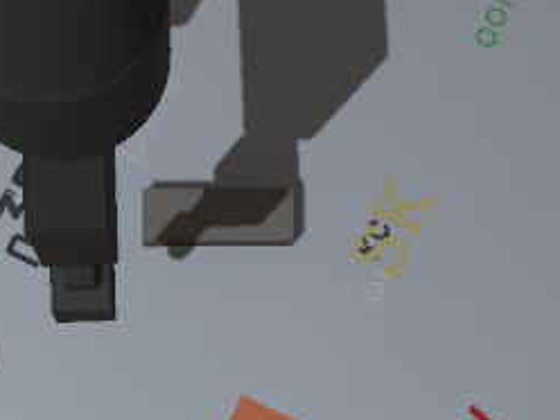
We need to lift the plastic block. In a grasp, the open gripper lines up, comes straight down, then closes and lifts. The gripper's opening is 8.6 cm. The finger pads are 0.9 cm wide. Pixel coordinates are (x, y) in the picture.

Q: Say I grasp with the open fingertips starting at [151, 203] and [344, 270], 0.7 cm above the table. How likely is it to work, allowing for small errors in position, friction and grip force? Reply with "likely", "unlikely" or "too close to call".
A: unlikely
